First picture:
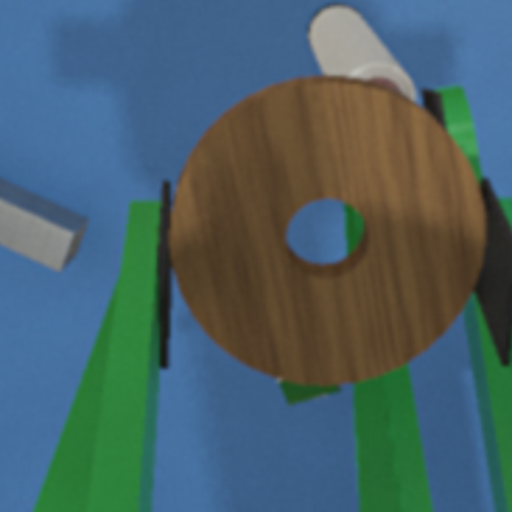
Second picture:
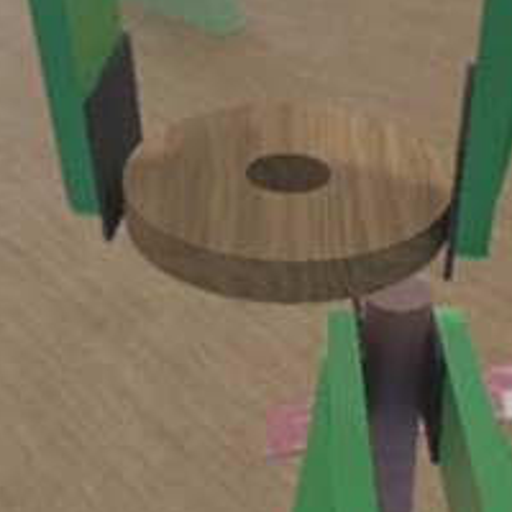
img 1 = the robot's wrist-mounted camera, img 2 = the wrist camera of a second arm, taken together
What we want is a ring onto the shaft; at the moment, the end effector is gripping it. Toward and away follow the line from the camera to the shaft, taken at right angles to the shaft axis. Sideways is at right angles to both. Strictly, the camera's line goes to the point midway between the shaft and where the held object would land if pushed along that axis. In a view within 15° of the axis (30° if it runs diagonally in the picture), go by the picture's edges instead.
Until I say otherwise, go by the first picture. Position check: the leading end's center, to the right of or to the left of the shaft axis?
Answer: left

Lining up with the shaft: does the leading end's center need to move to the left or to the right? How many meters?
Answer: right, 0.0138 m

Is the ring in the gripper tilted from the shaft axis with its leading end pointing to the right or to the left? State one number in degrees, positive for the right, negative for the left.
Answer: -1
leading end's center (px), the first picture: (323, 225)
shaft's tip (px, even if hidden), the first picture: (418, 168)
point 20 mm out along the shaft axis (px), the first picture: (443, 210)
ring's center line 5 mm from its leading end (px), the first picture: (327, 237)
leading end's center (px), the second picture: (287, 214)
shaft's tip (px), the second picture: (397, 291)
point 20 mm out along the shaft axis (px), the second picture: (408, 146)
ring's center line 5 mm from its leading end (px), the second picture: (288, 176)
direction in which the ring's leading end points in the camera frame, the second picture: [-0.03, 0.85, 0.53]
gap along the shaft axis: 0.0119 m
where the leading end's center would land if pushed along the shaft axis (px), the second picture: (286, 299)
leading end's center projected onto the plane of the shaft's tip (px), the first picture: (316, 199)
